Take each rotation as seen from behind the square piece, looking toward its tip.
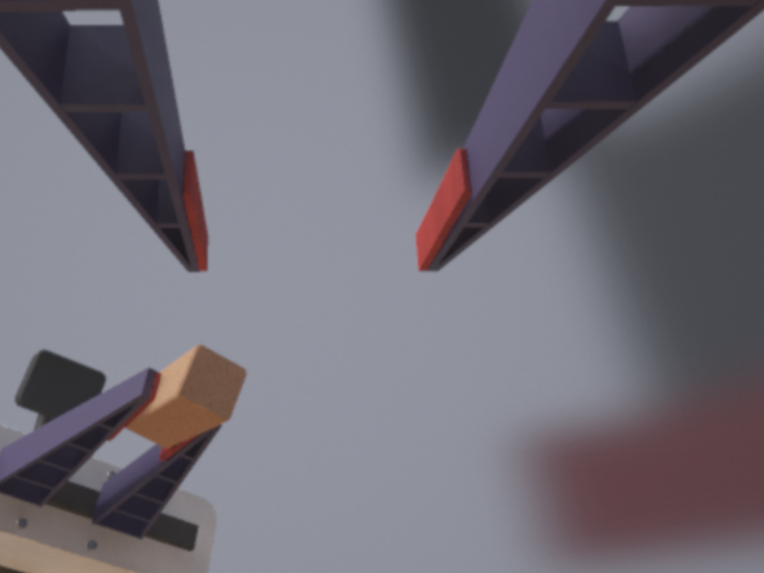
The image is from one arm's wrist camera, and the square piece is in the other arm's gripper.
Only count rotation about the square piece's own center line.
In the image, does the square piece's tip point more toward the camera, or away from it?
Toward

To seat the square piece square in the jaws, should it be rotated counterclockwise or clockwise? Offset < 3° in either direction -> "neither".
Clockwise

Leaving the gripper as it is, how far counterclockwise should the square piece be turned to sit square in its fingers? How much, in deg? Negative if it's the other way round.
-5.9
